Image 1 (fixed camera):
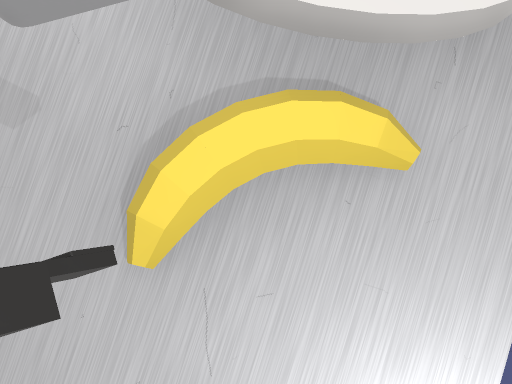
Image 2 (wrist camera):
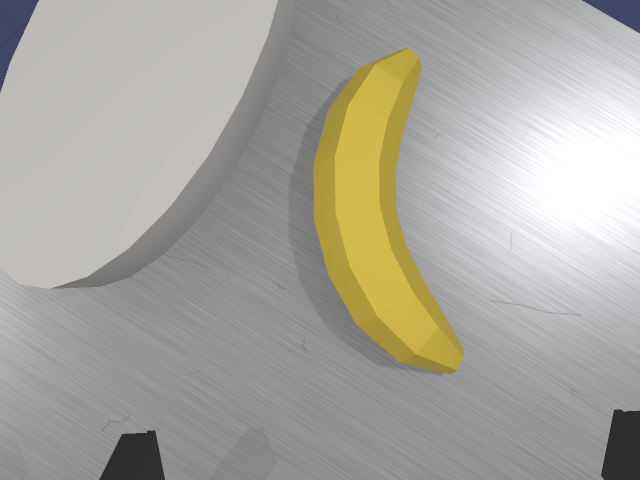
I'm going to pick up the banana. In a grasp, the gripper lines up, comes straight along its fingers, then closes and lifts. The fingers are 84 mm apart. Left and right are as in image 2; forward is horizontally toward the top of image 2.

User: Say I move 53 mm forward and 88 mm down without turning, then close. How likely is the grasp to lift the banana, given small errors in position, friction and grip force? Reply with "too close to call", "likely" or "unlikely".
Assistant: too close to call

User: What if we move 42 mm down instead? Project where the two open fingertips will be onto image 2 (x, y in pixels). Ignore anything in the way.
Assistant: [211, 406] and [519, 392]
